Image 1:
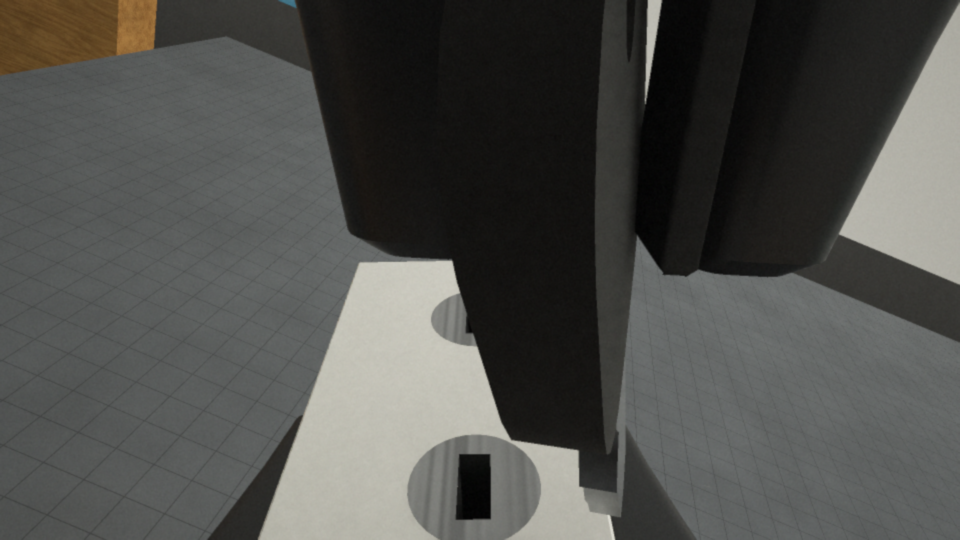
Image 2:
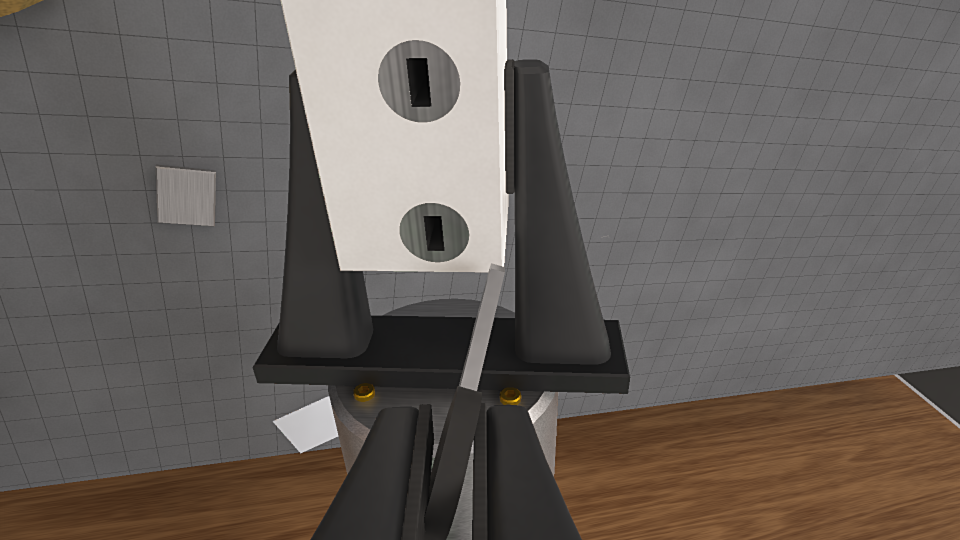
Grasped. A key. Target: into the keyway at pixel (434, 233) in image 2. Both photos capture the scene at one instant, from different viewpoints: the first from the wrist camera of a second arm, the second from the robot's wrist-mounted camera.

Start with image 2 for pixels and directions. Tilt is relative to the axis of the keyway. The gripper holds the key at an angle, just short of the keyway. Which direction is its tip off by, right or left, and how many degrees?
Right, 5 degrees
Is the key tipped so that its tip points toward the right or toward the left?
Its tip points toward the right.
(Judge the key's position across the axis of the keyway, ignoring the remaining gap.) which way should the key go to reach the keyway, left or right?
left
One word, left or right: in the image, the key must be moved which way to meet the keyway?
left
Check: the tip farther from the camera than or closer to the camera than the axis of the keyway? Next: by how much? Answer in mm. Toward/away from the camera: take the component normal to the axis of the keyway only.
Farther, 2.7 mm
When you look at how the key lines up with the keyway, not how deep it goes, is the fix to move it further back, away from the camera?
No
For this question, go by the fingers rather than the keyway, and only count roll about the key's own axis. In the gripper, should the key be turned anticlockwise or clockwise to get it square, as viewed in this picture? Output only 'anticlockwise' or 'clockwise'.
anticlockwise
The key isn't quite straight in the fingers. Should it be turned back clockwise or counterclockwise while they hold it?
It should be turned back counterclockwise, 12 degrees.
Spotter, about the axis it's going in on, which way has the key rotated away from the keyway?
Clockwise
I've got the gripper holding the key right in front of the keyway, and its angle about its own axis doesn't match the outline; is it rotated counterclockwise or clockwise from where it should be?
It's rotated 15° clockwise from where it should be.
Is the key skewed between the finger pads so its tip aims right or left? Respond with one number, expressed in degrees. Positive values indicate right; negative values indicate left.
13
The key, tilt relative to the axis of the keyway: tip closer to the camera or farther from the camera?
Closer
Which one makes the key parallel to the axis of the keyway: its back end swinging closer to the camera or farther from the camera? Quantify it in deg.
Closer, 17 degrees
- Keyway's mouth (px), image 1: (474, 485)
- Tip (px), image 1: (606, 502)
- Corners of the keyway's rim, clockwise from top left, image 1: (458, 454), (490, 454), (491, 519), (455, 520)
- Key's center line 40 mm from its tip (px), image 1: (581, 92)
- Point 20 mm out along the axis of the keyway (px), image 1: (466, 318)
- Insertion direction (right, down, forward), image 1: [0.03, 0.85, 0.52]
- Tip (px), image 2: (496, 268)
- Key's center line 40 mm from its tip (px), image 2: (442, 486)
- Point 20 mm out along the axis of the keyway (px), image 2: (416, 302)
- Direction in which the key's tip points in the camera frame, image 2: [0.21, -0.78, 0.59]
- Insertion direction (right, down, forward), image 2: [0.07, -0.59, 0.80]
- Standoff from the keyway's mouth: 3.9 mm
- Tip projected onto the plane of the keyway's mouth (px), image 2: (498, 256)
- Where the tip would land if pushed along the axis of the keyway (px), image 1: (602, 530)
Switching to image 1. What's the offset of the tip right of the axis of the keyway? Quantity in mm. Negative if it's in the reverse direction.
12.1
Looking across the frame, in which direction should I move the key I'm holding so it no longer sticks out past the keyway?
To the left.
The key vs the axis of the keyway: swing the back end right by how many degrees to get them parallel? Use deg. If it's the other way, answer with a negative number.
7
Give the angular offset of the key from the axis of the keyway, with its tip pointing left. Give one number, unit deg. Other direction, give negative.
-7
